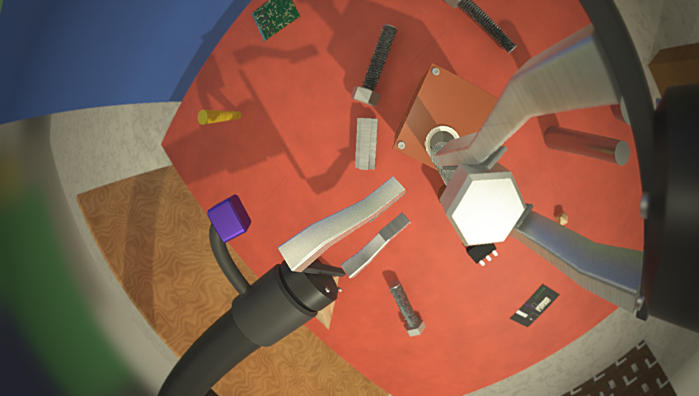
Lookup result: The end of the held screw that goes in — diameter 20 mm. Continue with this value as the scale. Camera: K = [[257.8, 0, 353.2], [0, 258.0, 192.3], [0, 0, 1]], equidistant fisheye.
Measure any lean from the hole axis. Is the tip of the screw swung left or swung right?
It's swung left.
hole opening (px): (443, 144)
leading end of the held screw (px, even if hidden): (442, 153)
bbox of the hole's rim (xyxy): [430, 130, 456, 157]
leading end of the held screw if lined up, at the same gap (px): (444, 145)
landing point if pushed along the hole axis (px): (441, 152)
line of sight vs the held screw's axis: 16°
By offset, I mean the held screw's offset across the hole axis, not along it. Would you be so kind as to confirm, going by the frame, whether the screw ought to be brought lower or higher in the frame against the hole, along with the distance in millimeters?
Higher, 6.8 mm
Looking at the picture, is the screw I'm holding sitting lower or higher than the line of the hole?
lower
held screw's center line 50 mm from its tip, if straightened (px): (455, 167)
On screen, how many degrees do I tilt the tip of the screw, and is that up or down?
3°, down
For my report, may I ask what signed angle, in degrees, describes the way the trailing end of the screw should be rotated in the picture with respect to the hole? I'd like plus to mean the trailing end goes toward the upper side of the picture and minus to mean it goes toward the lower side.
+3°
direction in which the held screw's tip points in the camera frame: [0.14, -0.36, 0.92]
